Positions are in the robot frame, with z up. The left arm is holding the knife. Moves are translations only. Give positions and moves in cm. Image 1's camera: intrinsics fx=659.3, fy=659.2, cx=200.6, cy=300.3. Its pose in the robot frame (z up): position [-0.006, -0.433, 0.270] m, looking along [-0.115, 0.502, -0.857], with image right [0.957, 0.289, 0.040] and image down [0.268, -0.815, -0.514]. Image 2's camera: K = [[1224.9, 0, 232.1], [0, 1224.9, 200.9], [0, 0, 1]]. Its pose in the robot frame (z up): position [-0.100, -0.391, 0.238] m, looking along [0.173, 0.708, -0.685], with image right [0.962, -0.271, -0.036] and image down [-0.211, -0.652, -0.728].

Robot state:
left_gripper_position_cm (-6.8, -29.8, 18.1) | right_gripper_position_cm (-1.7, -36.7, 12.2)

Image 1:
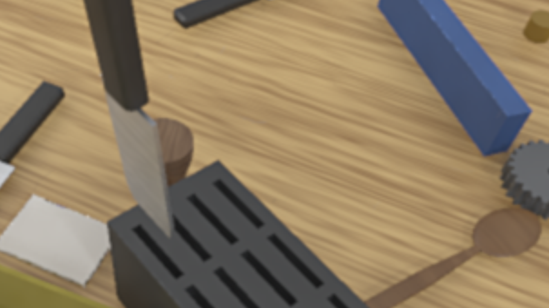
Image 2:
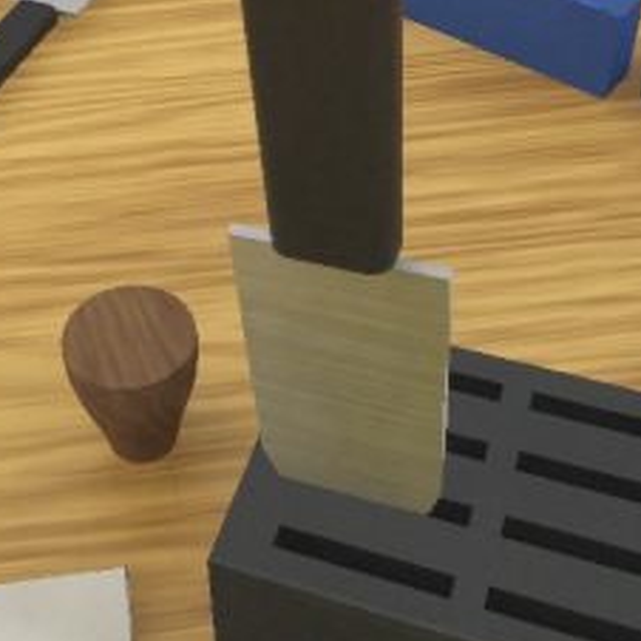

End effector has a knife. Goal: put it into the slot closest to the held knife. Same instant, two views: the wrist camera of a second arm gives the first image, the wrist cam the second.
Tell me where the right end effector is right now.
(-1.7, -36.7, 12.2)
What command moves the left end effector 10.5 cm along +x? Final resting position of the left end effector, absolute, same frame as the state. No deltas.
(3.7, -29.8, 18.1)
